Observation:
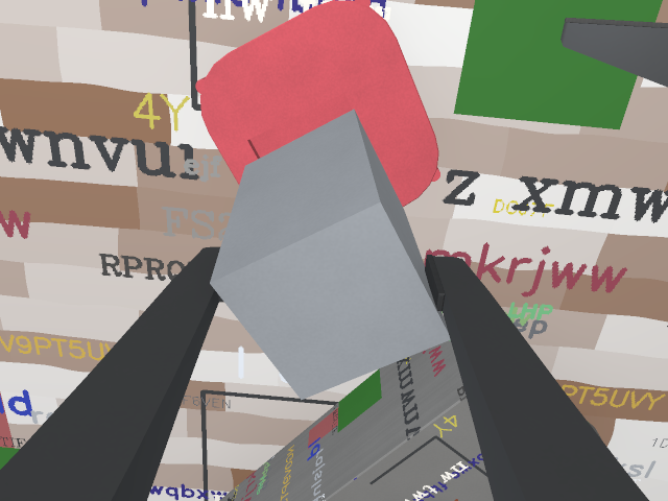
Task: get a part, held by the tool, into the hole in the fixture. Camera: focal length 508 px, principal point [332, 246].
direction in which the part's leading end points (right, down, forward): [-0.04, -0.50, 0.86]
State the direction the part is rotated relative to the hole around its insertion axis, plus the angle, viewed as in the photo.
counterclockwise, 2°
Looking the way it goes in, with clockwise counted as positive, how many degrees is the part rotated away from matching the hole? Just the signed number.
-2
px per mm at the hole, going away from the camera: 2.8
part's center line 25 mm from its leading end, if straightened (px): [323, 220]
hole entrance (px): [319, 165]
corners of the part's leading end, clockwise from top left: [245, 165], [354, 108], [404, 210], [304, 257]
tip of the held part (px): [327, 188]
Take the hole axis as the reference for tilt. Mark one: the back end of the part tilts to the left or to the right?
right
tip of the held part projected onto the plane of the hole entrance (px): [330, 165]
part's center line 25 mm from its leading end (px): [329, 226]
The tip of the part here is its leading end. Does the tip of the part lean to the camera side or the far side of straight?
It leans to the camera side, by 4°.
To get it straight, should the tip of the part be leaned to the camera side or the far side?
Lean it 4° to the far side.
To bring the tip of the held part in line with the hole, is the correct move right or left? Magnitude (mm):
left, 4 mm
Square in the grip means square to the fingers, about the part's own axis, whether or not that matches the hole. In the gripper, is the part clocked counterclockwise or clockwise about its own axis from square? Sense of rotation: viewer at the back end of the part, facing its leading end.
counterclockwise
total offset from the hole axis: 4 mm
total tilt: 6 deg
